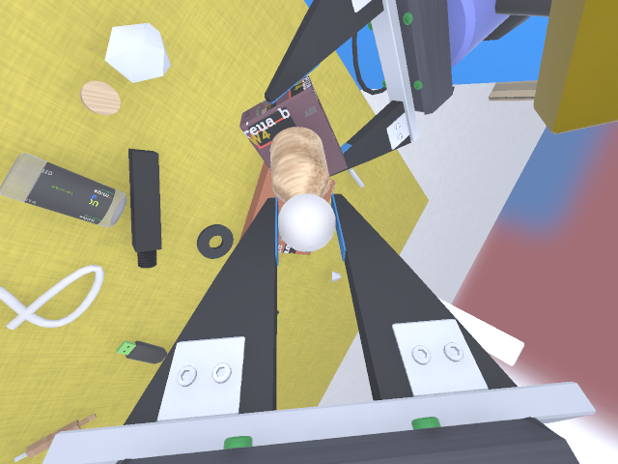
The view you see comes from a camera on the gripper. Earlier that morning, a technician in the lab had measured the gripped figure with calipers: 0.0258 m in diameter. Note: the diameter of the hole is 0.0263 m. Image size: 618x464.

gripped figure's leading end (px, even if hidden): x=296, y=149
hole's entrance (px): x=295, y=151
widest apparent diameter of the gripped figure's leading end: 50 px
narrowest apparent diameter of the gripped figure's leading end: 41 px
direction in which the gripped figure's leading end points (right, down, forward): [-0.12, -0.83, 0.54]
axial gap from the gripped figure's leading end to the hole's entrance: 6.3 mm
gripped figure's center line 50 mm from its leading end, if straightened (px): x=303, y=221
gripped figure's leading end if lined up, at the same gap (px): x=295, y=157
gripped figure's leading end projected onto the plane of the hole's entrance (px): x=295, y=143

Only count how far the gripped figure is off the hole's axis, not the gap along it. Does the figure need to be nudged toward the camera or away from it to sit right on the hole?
Away from it

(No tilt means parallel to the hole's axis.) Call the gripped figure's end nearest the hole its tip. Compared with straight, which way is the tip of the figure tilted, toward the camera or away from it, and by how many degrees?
Toward the camera, 10°

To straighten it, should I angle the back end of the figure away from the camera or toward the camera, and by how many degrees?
Toward the camera, 10 degrees

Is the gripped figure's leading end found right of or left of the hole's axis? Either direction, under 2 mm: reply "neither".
neither

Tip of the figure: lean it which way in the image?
Right

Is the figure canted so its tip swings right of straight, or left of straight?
Left
